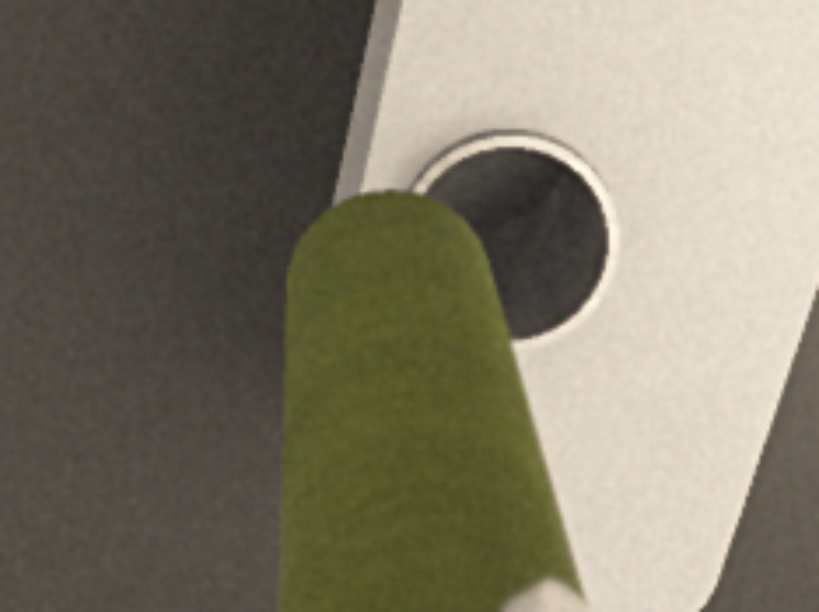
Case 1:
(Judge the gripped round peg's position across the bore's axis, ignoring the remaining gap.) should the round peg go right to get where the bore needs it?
yes
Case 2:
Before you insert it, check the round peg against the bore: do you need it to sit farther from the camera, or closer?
Farther
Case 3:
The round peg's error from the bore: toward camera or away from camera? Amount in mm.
Toward camera, 7 mm.
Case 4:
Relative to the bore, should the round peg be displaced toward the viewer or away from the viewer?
Away from the viewer
